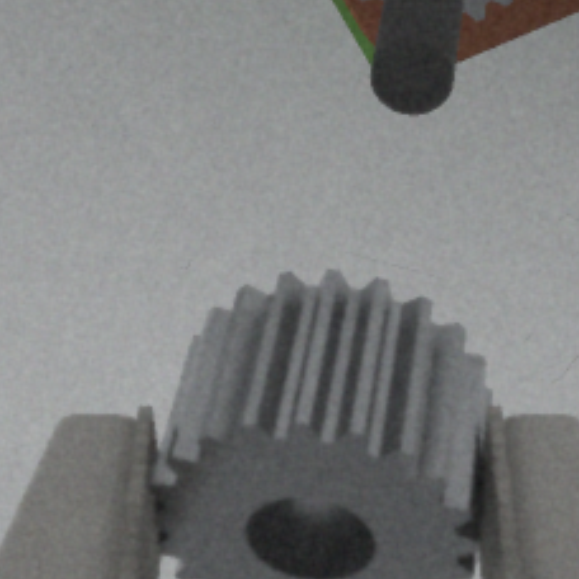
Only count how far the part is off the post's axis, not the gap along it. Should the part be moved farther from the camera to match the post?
No
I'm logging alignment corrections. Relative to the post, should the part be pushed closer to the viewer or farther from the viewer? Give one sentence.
It should be pushed closer to the viewer.
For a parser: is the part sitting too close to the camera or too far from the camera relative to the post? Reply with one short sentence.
It is too far from the camera.
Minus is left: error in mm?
-1.8 mm
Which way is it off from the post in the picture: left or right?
Left
